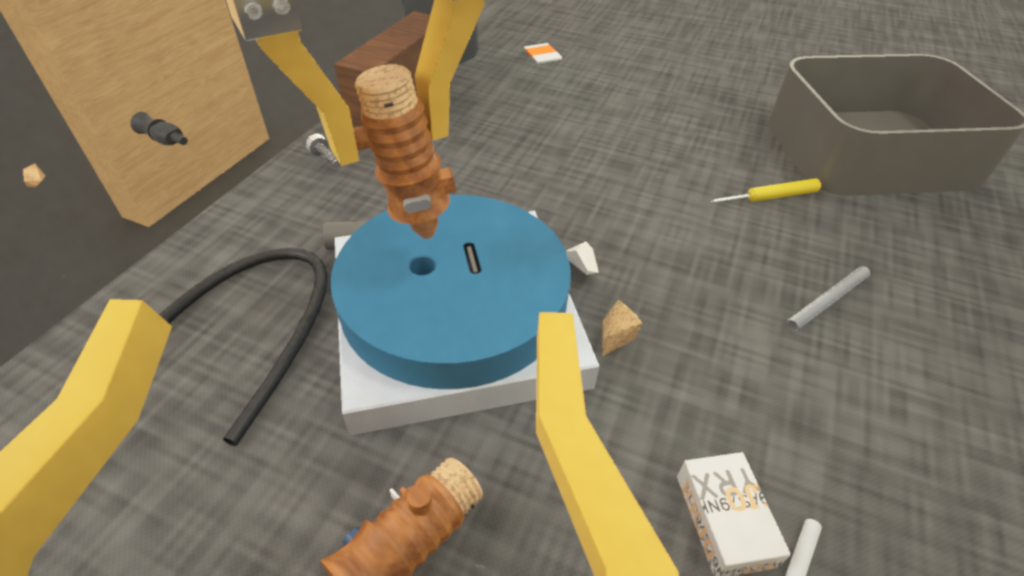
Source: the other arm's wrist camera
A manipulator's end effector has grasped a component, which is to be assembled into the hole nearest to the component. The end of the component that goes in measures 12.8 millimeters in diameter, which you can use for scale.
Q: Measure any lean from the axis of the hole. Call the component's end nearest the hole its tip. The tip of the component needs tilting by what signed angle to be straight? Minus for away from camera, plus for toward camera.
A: -2°
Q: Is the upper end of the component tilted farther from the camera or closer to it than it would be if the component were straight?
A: farther
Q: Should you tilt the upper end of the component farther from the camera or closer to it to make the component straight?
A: closer
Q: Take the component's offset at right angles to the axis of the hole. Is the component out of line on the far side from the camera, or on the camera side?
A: On the camera side, 3 mm.
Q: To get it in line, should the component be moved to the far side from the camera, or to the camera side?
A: To the far side from the camera, 3 mm.
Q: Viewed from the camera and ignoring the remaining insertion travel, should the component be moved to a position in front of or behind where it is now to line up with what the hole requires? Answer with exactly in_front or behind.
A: behind
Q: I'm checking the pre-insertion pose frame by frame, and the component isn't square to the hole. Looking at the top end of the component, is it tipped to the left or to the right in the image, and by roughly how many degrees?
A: To the left, about 8°
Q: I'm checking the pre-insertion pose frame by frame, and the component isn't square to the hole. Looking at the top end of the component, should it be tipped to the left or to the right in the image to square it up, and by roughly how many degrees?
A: To the right, about 8°
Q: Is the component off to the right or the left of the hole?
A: It's off to the right.
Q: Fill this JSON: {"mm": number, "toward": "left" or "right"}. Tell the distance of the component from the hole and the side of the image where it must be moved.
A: {"mm": 4, "toward": "left"}
